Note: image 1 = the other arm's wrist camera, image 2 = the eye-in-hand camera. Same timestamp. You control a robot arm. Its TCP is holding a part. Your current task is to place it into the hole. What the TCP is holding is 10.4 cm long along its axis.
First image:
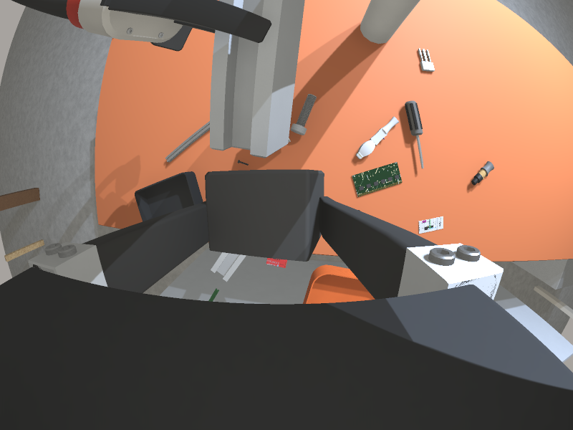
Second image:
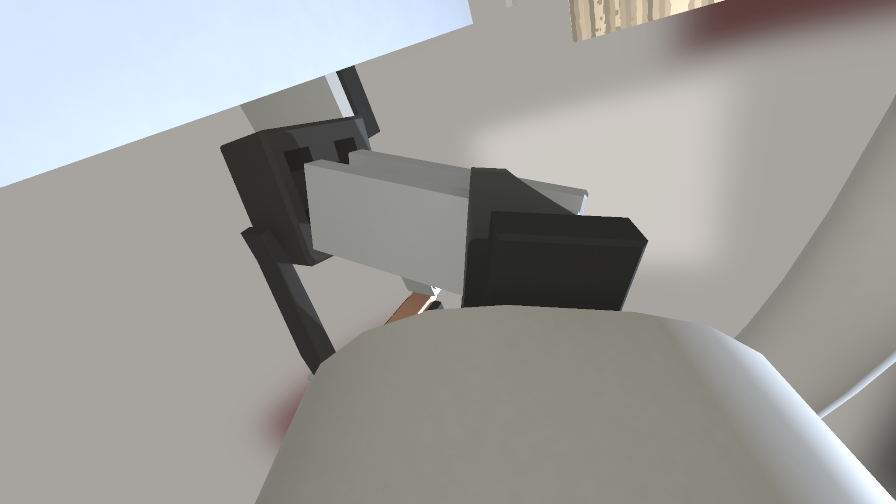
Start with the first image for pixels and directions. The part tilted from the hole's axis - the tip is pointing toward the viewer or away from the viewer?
away

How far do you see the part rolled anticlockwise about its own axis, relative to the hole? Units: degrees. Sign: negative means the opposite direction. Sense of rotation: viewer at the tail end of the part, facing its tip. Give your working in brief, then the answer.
Across its tip, its midline runs from [227, 143] to [276, 151]
Matched to the hole, that would run from [227, 143] to [276, 150]
So it's rolled about 2° clockwise
=> -2

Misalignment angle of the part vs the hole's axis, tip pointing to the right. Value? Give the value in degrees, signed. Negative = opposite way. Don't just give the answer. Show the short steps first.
Tip at [250, 146]
50 mm back along its center line: [256, 67]
If it were straight, that would be at [252, 74]
The difference has a component of 5.4 px to the right
At about 1.61 px/mm, that's 5.4 / 1.61 = 3.4 mm
Its tail end leans asin(3.4 / 50) = 4° that way, so its tip points to the left
=> -4

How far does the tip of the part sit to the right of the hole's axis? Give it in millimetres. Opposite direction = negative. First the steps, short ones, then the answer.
Tip at [250, 146], hole at [269, 170]
Gap along the axis ≈ 15.2 mm
Pushed straight in, it lands at [251, 170]
Its miss has a component of 18.8 px to the left
Scale that way ≈ 1.58 px/mm
Offset = 18.8 / 1.58 = 11.9 mm
=> -11.9

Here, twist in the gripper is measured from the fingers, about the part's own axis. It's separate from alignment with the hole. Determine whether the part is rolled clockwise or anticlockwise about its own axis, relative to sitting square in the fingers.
clockwise

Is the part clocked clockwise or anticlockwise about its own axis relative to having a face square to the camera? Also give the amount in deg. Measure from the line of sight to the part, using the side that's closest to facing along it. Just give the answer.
26° clockwise

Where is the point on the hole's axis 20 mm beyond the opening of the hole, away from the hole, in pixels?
[269, 138]

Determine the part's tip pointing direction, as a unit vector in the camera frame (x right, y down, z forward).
[-0.10, 0.85, 0.52]

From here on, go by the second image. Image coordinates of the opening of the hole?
[334, 184]

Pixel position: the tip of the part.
[336, 196]

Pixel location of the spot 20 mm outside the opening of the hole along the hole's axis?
[359, 181]

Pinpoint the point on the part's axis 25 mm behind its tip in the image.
[383, 207]

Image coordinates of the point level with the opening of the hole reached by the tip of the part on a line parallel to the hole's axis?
[318, 198]

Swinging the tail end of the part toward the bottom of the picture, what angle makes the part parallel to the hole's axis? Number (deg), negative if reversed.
-16
